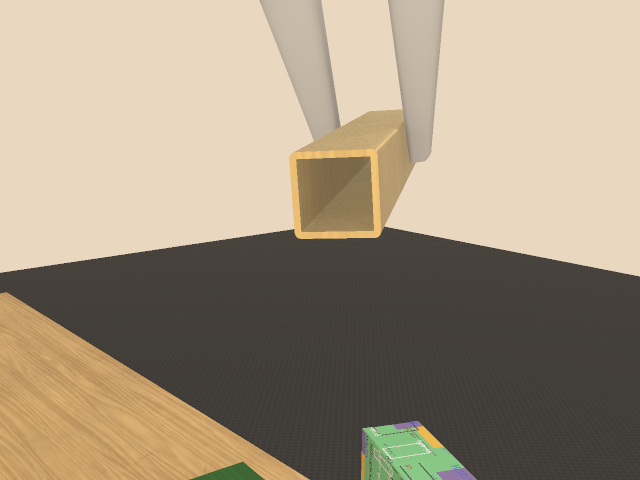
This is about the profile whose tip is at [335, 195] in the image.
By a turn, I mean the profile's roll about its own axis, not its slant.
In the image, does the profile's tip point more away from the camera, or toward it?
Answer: toward

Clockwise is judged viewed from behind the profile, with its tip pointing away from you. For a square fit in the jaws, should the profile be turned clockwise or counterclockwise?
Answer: clockwise

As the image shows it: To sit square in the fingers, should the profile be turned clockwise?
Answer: no

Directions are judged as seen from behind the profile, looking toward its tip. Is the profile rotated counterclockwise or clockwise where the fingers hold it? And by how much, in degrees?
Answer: 6° counterclockwise
